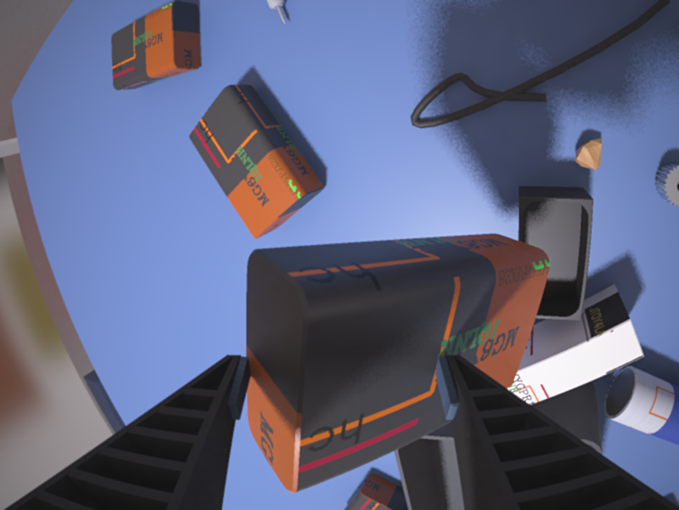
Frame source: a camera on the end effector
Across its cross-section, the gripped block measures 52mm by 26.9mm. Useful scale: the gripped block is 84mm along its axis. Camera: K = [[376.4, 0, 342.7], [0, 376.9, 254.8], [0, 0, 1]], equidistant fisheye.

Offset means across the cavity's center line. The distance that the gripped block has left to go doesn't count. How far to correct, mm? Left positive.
-21.9 mm
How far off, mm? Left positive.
21.9 mm
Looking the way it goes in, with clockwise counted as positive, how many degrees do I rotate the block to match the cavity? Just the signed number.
-9
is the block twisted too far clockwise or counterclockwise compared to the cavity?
clockwise
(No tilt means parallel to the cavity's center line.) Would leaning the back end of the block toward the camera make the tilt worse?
Yes
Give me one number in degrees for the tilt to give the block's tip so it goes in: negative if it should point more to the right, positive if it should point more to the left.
+28°
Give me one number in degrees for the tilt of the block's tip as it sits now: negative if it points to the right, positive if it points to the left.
-28°
